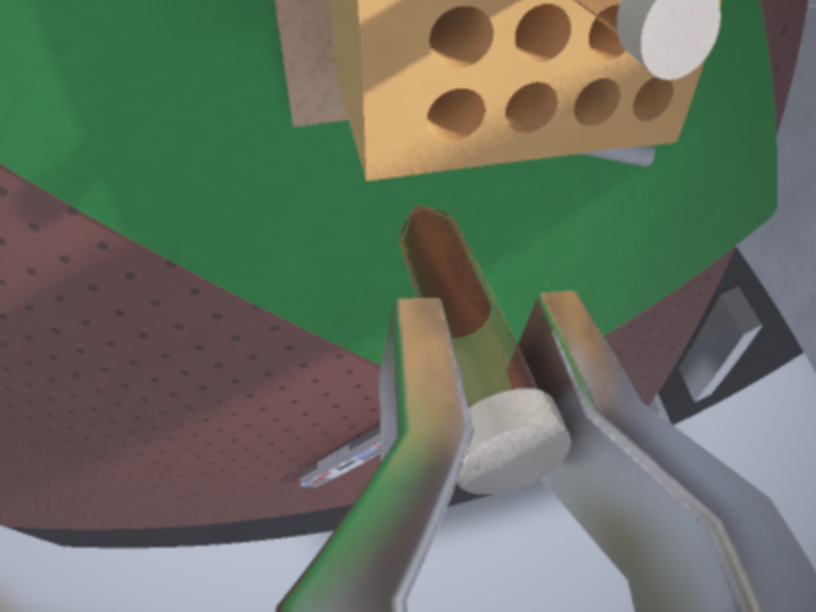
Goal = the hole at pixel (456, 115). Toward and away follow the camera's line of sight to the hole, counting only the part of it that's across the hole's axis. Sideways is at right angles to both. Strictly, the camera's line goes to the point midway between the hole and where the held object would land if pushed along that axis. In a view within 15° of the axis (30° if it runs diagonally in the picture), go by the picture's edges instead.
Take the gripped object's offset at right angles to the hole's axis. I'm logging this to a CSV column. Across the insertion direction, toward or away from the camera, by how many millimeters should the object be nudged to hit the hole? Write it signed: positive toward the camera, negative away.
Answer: 17.1
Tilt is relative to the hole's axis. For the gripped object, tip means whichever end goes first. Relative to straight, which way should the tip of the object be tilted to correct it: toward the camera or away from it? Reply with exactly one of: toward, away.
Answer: toward
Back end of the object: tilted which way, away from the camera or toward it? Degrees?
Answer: Toward the camera, 16°
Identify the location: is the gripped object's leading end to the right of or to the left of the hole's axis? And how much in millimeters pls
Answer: 18.6 mm left
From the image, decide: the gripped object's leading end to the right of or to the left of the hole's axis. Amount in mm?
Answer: 18.6 mm left
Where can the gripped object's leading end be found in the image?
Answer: (418, 211)
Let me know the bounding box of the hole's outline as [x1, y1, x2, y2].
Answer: [426, 88, 485, 141]
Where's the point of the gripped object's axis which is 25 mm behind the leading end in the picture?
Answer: (441, 265)
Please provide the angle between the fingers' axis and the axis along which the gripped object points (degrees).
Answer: 8
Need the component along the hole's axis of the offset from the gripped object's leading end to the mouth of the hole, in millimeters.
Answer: 6.9
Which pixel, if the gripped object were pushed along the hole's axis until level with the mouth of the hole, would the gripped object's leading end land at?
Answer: (411, 193)
